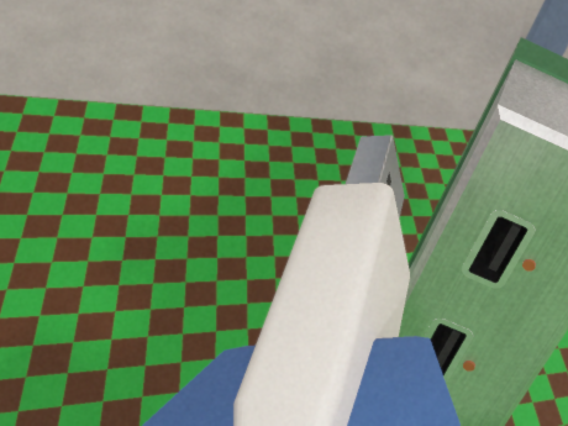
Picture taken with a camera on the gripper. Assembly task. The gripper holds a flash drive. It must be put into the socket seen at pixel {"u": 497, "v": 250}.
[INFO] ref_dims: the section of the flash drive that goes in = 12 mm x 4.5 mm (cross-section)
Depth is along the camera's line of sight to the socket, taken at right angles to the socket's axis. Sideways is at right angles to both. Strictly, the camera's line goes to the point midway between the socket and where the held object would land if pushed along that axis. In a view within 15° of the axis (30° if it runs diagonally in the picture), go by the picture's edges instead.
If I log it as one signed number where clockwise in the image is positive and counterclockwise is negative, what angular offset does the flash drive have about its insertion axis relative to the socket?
-26°

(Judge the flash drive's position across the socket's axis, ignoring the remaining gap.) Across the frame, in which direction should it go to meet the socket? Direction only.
right

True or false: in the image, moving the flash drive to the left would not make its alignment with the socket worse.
False

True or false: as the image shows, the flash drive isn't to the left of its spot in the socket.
False

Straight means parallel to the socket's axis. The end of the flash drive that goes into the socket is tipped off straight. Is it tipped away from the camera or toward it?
toward

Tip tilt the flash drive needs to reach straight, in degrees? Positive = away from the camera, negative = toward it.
+3°

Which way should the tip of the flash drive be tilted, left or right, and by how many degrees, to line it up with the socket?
Right, 10 degrees

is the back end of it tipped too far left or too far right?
right

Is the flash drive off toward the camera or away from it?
toward

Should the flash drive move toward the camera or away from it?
away

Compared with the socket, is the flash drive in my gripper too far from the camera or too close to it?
It's too close to the camera.
